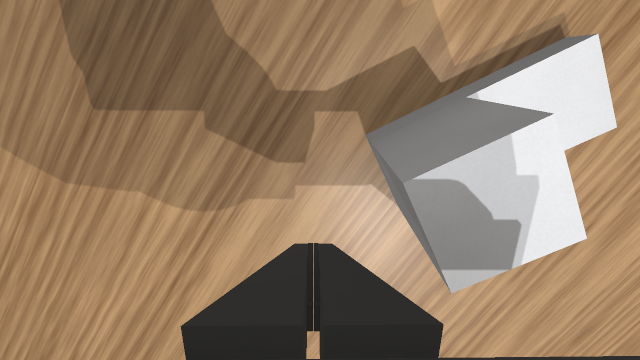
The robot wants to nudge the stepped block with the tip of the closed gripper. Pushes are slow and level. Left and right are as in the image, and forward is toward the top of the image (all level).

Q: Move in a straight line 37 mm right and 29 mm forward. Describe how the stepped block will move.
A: It slides, and turns clockwise by about 20° (seen from above).

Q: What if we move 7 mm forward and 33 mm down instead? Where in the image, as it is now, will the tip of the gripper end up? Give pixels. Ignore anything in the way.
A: (313, 195)

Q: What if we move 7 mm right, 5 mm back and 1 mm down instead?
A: (334, 265)

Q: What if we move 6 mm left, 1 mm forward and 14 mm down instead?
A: (296, 229)

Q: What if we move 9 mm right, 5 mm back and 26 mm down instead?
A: (336, 231)

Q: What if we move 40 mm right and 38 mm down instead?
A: (405, 206)
